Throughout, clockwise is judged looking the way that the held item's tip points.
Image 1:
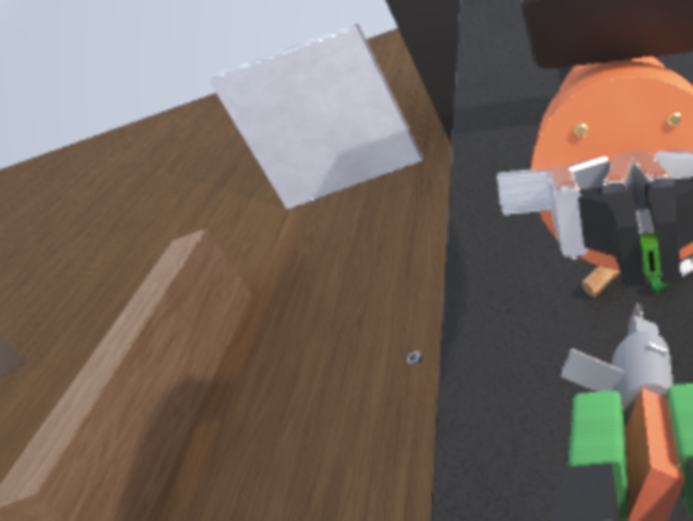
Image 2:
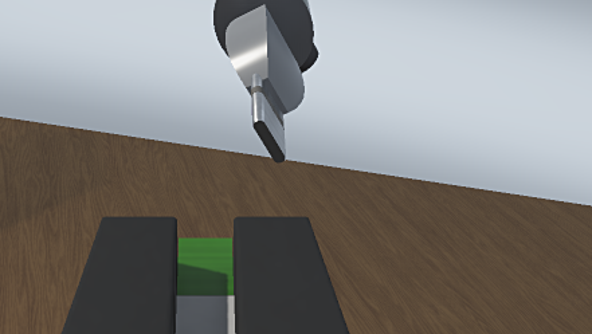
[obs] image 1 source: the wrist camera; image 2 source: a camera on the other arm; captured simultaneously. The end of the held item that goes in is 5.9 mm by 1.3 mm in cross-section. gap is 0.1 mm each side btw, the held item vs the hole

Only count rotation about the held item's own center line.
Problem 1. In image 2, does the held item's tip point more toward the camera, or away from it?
toward
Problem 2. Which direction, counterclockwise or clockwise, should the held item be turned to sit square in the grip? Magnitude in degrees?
counterclockwise, 29°
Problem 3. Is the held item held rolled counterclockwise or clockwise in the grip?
clockwise
